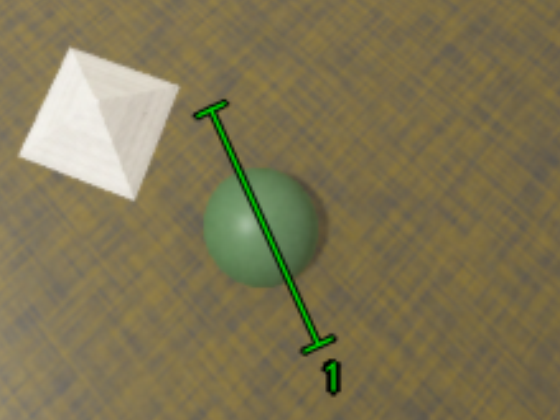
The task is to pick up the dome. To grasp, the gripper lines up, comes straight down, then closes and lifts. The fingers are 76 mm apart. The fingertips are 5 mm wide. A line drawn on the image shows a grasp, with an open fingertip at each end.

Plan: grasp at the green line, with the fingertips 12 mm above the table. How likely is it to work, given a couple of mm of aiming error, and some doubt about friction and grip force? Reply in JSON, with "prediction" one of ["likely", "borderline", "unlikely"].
{"prediction": "unlikely"}
